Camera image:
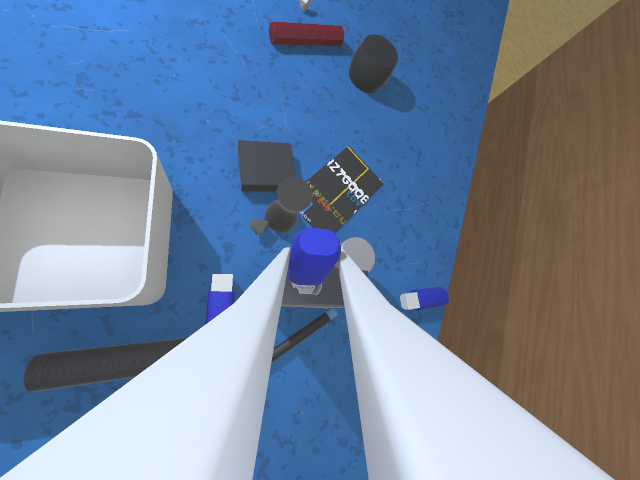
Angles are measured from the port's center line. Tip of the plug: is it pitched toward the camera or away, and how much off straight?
Away, 4°
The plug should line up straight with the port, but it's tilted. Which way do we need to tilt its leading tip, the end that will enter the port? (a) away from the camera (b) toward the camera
b
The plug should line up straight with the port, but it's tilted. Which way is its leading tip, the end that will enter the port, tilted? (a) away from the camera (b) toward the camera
a
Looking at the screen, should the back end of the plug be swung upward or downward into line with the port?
downward
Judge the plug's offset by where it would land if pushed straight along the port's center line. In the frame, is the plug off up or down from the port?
up
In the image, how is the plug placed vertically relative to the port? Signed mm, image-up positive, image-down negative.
+4.1 mm
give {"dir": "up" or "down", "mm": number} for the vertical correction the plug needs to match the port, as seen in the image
{"dir": "down", "mm": 4.1}
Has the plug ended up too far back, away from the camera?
No
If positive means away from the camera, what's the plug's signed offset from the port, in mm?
-6.6 mm
